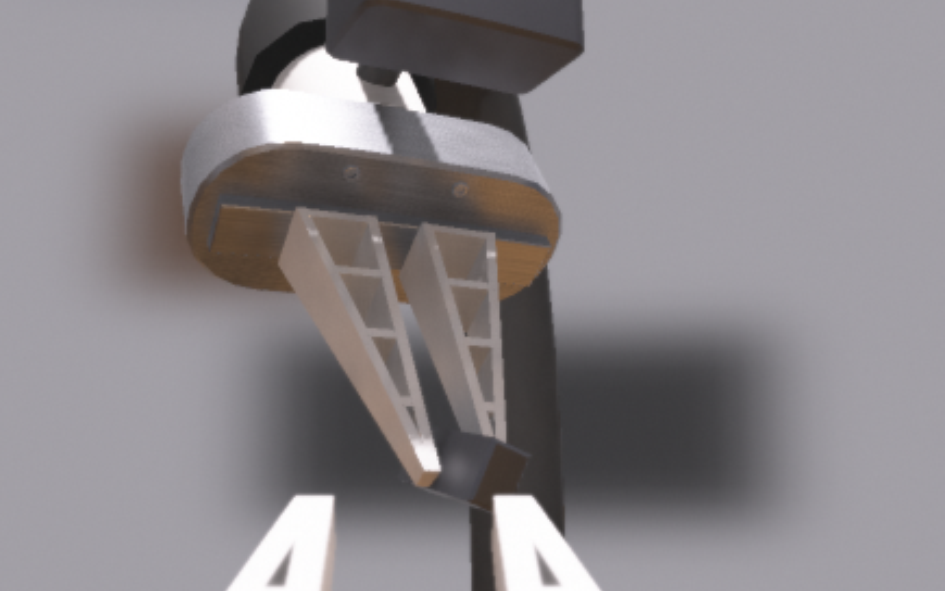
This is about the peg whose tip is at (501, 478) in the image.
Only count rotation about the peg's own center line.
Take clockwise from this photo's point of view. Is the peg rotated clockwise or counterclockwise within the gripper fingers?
Clockwise
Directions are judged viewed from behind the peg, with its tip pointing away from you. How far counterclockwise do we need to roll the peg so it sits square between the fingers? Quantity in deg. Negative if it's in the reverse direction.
-20
